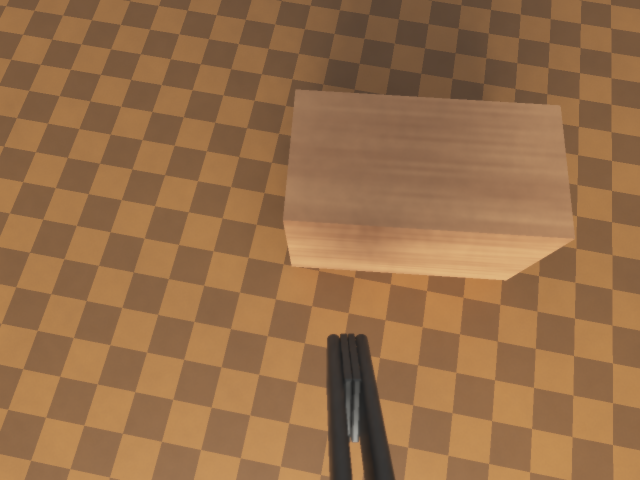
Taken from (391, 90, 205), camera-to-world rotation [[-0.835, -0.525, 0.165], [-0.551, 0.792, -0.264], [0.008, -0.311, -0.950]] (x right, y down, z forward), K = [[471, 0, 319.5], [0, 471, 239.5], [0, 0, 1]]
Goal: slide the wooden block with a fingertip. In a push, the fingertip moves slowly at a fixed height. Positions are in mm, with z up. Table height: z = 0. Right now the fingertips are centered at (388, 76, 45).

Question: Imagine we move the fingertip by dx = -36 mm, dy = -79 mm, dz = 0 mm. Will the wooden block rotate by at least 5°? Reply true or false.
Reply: true
